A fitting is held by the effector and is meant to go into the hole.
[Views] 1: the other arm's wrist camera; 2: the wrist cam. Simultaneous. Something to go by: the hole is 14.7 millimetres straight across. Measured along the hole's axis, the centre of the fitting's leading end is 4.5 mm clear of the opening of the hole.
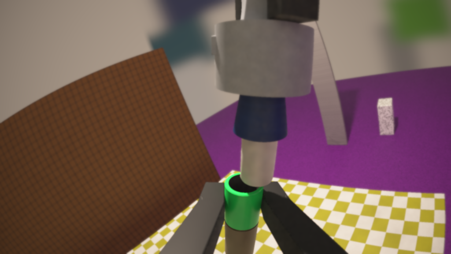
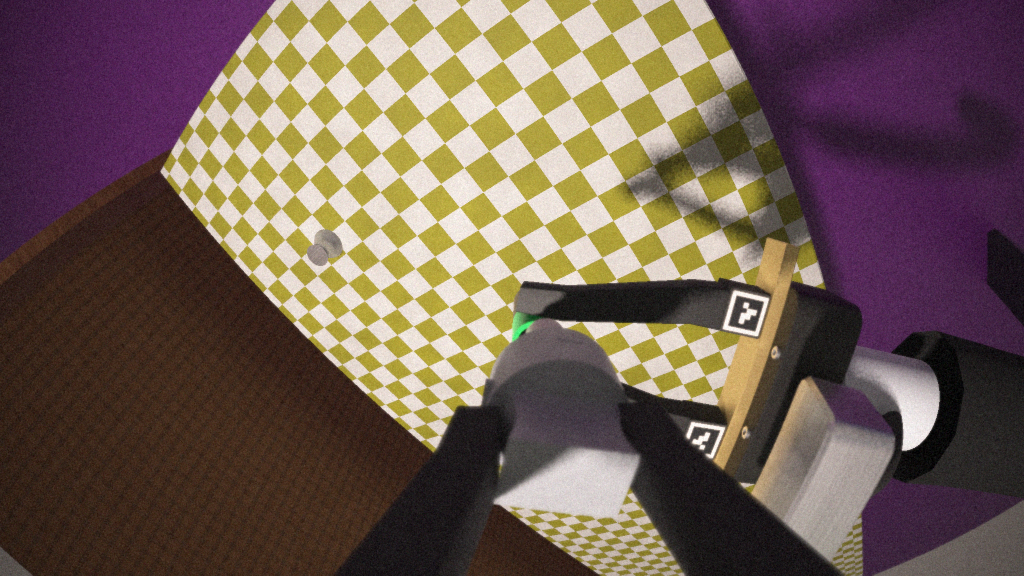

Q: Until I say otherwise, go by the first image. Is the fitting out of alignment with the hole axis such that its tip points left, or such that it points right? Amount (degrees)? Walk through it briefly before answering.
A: Tip at (256, 177)
50 mm back along its center line: (263, 57)
If it were straight, that would be at (263, 57)
The difference has a component of 0.0 px right
At about 2.8 px/mm, that's 0.0 / 2.8 = 0.0 mm
Its tail end leans asin(0.0 / 50) = 0° that way
=> 0°

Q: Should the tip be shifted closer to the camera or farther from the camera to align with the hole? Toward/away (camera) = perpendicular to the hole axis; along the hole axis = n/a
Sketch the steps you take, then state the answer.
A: The first image: tip at (256, 177), hole at (244, 182)
The second image: tip at (545, 336), hole at (536, 344)
Let g be the gap along the axis, d the offset away from the first image's camera, and s the offset to the right in the first image
s ≈ 5.3 mm
In the first image it looks 2.7 mm out along the axis: 0.8 g + 0.6 d - 0.02 s = 2.7
In the second image it looks 3.4 mm across the axis (right is positive): -0.91 d + 0.42 s = 3.4
Solving: g = 4.5 mm, d = -1.3 mm
=> farther

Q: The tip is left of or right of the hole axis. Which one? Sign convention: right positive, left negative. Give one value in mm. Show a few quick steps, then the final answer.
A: Tip at (256, 177), hole at (244, 182)
Gap along the axis ≈ 4.5 mm
Pushed straight in, it lands at (255, 185)
Its miss has a component of 11.6 px right
Scale that way ≈ 2.2 px/mm
Offset = 11.6 / 2.2 = 5.3 mm
=> 5.3

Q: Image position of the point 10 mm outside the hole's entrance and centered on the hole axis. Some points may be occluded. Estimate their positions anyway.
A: (245, 164)

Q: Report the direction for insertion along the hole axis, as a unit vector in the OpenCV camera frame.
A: [0.00, 0.93, 0.36]

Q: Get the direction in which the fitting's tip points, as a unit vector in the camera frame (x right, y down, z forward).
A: [0.00, 0.93, 0.36]

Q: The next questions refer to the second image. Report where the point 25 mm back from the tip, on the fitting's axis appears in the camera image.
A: (549, 365)

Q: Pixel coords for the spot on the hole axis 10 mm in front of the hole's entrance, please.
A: (537, 354)

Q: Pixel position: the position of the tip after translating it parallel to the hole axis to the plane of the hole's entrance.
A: (544, 332)
